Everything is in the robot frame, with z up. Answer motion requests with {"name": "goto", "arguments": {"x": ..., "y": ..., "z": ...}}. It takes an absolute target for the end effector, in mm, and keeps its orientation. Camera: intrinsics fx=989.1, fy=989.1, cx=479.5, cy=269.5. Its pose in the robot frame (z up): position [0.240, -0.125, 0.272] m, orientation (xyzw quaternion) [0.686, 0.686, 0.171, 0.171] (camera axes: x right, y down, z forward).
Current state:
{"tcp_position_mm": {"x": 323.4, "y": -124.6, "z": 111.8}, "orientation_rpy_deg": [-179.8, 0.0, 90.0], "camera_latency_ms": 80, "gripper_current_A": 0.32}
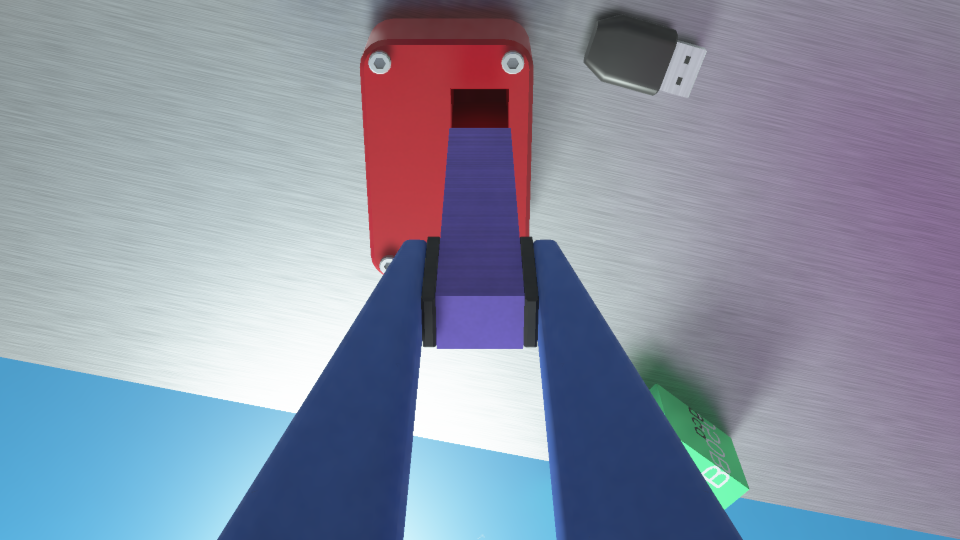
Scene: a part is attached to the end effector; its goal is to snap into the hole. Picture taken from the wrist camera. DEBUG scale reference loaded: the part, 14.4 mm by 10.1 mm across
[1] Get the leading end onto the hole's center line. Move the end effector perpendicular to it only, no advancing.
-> {"name": "goto", "arguments": {"x": 323.6, "y": -124.6, "z": 111.8}}
